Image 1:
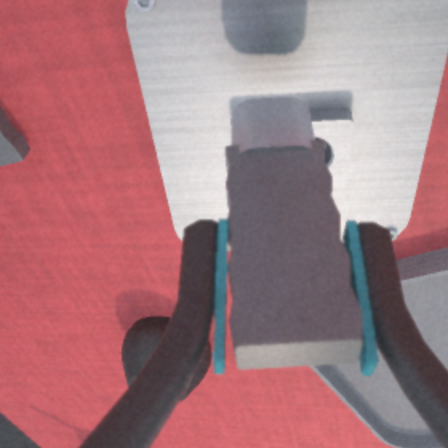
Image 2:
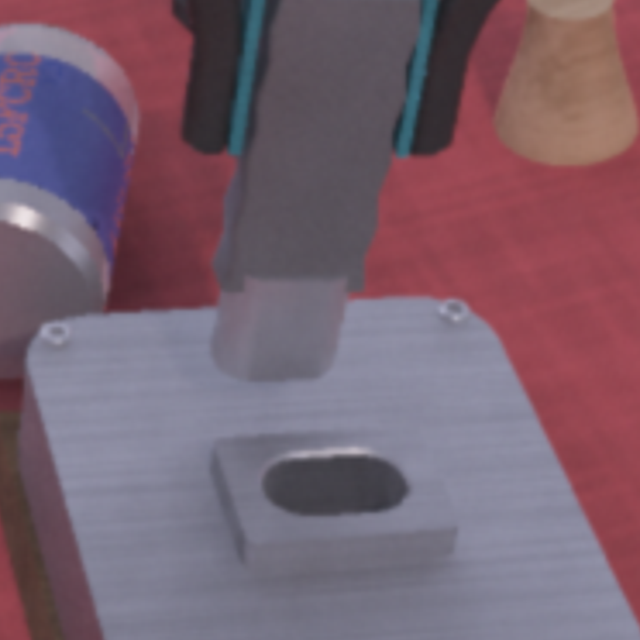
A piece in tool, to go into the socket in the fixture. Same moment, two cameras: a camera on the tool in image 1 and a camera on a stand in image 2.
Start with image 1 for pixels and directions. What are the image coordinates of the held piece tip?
(270, 115)
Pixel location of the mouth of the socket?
(292, 158)
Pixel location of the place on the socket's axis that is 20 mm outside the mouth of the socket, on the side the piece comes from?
(296, 210)
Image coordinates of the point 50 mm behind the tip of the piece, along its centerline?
(289, 282)
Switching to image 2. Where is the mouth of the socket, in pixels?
(335, 481)
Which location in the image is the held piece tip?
(271, 359)
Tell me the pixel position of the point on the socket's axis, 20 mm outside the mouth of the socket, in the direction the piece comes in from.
(353, 371)
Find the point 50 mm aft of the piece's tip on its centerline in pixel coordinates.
(328, 74)
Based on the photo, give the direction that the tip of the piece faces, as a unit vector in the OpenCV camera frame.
[-0.18, 0.85, 0.49]
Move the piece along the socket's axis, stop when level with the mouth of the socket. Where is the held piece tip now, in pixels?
(265, 399)
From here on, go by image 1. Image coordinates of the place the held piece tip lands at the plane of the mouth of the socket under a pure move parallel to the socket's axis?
(269, 97)
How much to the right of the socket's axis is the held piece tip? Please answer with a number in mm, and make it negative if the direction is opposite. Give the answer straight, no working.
-5.0
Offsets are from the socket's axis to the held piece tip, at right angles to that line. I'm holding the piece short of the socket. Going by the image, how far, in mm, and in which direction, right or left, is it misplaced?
5.0 mm, left
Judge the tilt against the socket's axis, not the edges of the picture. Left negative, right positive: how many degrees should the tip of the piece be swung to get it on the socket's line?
3°
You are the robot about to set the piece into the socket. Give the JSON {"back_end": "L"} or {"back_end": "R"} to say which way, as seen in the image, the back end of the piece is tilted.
{"back_end": "R"}
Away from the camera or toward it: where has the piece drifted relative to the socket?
Toward it
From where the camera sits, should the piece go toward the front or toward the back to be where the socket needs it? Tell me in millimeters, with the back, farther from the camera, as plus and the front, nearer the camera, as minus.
+19.7 mm
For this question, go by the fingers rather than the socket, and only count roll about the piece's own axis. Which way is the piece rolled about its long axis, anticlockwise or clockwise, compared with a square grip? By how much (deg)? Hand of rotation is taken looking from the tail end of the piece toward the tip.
Anticlockwise, 4 degrees
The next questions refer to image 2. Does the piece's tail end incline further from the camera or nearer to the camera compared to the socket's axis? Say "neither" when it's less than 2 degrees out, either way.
neither
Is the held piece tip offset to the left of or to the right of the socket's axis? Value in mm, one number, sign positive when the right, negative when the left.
-11.9
